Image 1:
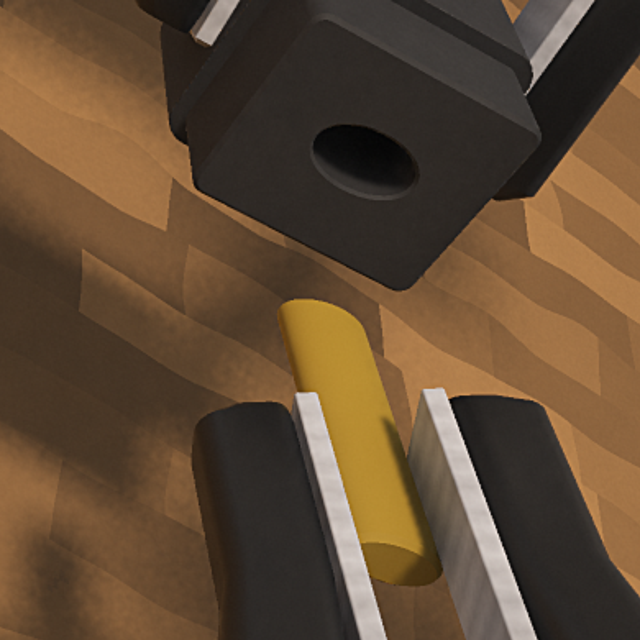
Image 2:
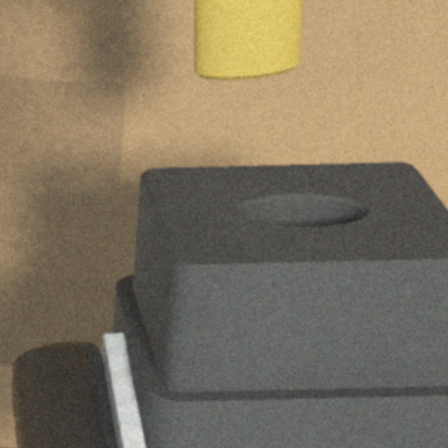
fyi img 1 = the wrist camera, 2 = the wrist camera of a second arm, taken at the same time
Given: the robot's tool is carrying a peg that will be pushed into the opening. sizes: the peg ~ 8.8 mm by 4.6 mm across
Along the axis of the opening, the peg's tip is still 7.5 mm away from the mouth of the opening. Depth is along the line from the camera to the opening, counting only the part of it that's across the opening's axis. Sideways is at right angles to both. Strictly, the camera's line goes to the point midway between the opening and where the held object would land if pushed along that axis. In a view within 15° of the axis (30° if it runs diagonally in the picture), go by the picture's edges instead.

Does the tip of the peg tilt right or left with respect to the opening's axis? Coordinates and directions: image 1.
left
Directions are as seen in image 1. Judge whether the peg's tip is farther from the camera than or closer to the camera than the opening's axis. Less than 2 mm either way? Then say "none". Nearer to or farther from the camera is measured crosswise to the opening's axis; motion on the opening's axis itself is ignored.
farther
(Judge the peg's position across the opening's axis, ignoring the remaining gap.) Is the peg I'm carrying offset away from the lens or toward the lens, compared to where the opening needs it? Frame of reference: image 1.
It's offset away from the lens.
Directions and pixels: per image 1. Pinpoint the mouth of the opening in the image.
(364, 162)
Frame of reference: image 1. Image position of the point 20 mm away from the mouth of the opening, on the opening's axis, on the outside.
(401, 297)
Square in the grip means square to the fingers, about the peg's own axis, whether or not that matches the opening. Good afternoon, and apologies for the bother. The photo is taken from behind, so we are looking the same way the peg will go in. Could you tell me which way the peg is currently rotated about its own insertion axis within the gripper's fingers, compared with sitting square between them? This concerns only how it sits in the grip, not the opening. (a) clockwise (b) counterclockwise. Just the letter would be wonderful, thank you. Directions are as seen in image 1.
a
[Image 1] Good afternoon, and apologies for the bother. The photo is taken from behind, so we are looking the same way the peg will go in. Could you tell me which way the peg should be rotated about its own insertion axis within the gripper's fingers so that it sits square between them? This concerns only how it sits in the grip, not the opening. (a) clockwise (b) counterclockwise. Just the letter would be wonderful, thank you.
b
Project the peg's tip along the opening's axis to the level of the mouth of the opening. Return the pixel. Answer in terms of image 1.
(310, 273)
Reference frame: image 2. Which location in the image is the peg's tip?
(246, 71)
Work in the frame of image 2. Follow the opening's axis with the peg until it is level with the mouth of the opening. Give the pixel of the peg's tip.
(238, 155)
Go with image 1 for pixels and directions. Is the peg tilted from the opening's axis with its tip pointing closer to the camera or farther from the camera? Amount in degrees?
3.4 degrees closer
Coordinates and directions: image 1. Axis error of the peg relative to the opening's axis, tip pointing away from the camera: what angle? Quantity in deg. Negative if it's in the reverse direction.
-3.4
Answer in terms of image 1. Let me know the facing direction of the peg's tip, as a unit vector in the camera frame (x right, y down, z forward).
[0.00, -0.67, 0.74]
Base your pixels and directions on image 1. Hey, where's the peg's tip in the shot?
(320, 321)
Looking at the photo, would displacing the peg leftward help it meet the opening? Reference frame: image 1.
No
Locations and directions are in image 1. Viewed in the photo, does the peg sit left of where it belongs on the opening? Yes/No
Yes
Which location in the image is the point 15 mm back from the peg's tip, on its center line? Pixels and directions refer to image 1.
(355, 437)
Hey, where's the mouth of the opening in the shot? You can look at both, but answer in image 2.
(302, 210)
